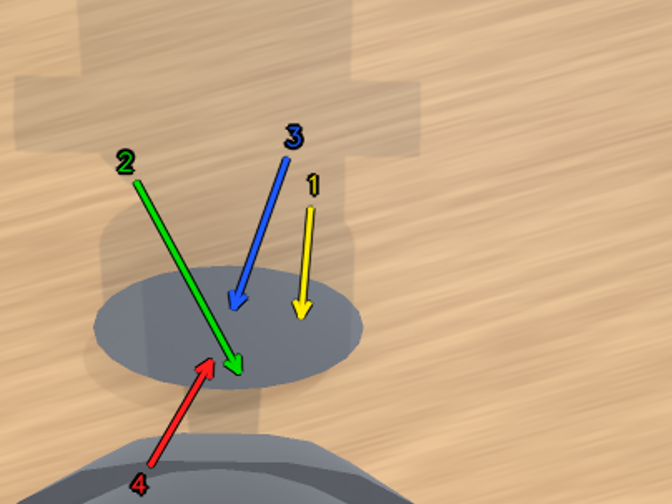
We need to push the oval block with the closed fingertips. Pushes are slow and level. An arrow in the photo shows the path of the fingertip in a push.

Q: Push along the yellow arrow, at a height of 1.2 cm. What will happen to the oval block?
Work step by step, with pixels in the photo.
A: The push goes from (310, 209) to (301, 316).
In the photo, it goes mostly down.
The center of mass is at (228, 330).
The push's line passes right of the center of mass.
Pushing down, right of the center of mass, turns it clockwise.
Answer: It slides, and turns clockwise by about 25° (seen from above).
